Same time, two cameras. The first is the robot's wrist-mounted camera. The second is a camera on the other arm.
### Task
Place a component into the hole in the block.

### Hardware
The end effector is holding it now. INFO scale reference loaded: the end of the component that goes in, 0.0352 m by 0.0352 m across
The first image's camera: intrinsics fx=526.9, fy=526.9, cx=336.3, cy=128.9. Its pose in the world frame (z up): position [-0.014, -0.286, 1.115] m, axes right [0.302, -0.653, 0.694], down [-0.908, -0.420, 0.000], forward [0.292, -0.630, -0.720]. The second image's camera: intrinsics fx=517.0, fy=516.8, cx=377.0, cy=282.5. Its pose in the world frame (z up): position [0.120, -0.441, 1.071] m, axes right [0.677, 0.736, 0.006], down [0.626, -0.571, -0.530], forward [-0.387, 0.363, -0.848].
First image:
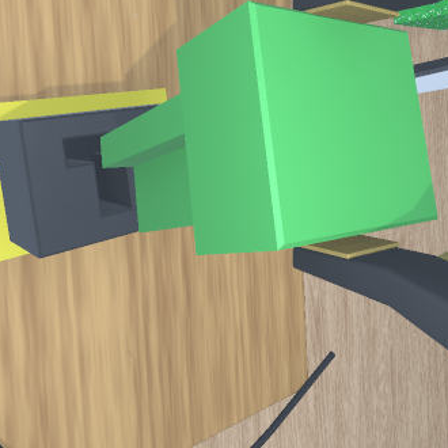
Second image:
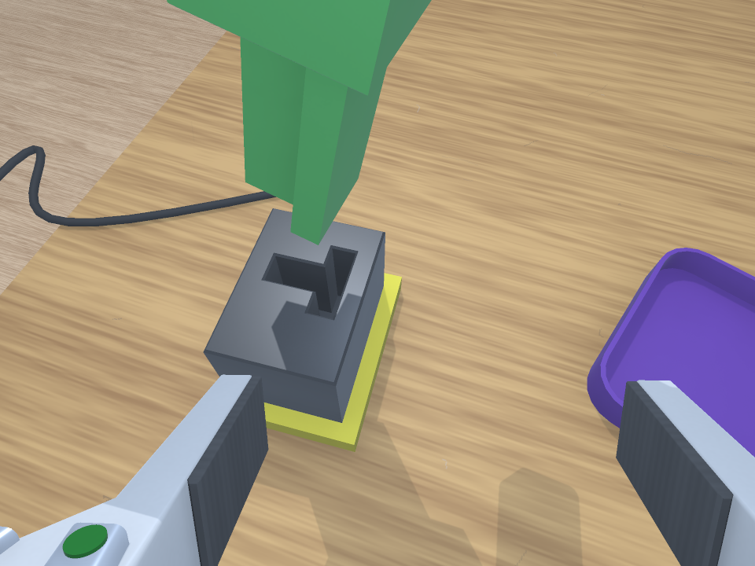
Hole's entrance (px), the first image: [112, 173]
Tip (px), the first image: [151, 183]
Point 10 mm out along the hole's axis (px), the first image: [121, 174]
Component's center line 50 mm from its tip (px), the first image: [218, 163]
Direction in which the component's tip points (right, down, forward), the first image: [-0.67, 0.20, 0.72]
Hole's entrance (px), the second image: [306, 275]
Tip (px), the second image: [296, 192]
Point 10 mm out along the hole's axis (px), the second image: [304, 262]
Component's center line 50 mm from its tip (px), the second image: [307, 85]
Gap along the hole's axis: 50 mm
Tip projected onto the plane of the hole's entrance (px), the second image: [310, 266]
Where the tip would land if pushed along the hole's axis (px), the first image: [101, 175]
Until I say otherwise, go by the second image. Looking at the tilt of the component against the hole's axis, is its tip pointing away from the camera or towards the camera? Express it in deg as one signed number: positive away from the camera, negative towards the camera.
+5.8
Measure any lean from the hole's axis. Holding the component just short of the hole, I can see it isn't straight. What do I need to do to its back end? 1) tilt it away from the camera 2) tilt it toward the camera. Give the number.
1
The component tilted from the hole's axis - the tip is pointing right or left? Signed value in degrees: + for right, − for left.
-10.0
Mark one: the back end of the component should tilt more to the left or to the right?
left
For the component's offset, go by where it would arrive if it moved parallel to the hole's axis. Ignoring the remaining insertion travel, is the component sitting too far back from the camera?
Yes.
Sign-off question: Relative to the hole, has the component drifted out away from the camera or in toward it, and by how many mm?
Out away from the camera, 4 mm
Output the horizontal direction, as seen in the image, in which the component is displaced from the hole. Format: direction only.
right
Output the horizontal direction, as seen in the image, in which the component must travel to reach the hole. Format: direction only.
left
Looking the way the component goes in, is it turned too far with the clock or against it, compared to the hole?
With it
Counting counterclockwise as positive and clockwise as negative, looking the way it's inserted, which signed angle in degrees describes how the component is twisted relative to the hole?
-7.8°
